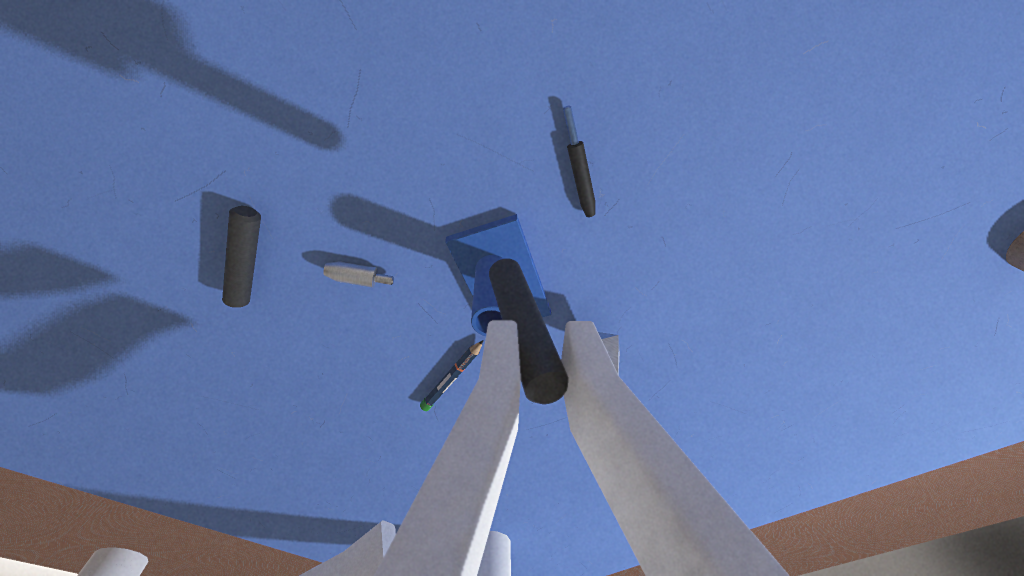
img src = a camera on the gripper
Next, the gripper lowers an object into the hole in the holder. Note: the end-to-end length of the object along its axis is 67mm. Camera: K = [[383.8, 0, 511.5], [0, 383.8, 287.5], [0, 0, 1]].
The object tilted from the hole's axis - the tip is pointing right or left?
left
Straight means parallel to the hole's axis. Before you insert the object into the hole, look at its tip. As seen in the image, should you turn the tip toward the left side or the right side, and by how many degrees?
The right side, 10.8 degrees
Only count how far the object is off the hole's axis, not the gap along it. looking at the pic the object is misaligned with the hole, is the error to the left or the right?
to the right
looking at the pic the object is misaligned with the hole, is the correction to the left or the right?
to the left
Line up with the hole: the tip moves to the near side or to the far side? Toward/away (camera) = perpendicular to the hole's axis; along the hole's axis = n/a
far side
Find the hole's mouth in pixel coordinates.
(491, 322)
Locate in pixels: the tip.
(503, 269)
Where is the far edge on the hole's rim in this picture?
(491, 334)
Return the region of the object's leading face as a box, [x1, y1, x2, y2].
[492, 260, 515, 279]
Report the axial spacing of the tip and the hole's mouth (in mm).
4.6 mm
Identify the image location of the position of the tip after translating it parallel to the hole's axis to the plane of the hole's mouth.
(503, 264)
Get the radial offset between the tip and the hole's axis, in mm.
34.3 mm
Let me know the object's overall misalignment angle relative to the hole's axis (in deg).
10.8 deg
